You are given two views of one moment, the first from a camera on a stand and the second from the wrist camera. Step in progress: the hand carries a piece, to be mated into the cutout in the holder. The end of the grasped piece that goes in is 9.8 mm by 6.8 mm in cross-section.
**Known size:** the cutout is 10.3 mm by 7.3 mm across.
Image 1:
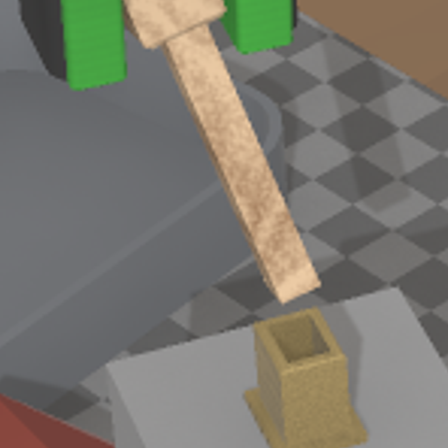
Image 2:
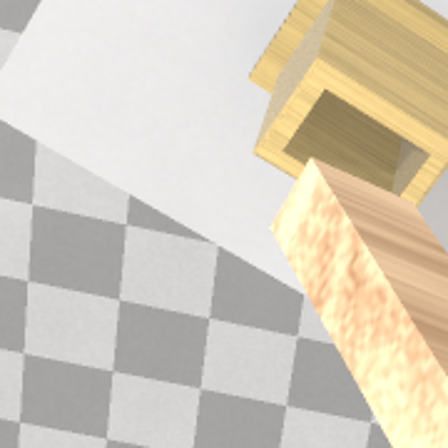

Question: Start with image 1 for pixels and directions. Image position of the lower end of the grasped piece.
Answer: [293, 285]
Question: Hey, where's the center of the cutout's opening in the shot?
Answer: [299, 338]
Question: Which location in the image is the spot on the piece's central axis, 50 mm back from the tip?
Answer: [171, 8]
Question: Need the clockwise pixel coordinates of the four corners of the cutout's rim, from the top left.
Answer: [267, 325], [310, 314], [331, 351], [287, 363]
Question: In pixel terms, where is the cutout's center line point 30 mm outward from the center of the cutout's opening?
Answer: [287, 188]
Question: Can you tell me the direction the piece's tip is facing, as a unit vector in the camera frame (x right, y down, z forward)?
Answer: [0.34, 0.87, 0.36]
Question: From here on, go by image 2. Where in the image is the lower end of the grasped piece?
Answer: [342, 214]
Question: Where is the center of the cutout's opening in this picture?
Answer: [356, 153]
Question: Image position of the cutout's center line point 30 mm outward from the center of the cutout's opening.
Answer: [309, 344]
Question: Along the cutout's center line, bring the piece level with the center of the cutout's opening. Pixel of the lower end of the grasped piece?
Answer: [357, 151]
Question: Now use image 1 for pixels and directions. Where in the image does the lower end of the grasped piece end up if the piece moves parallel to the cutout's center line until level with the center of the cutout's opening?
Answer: [298, 338]
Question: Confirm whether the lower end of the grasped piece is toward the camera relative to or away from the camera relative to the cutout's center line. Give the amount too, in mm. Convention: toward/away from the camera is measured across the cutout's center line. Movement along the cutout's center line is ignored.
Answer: 0.0 mm
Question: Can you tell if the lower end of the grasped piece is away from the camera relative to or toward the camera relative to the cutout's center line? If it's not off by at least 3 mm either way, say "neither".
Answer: neither
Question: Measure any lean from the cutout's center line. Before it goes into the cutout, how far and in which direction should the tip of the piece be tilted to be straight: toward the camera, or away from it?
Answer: 15.5° away from the camera
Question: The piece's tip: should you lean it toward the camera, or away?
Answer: away
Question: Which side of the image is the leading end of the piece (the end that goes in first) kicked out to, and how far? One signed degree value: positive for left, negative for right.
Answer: -17.8°
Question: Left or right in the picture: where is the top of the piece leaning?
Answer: Left
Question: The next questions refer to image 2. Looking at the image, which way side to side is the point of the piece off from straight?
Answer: Left
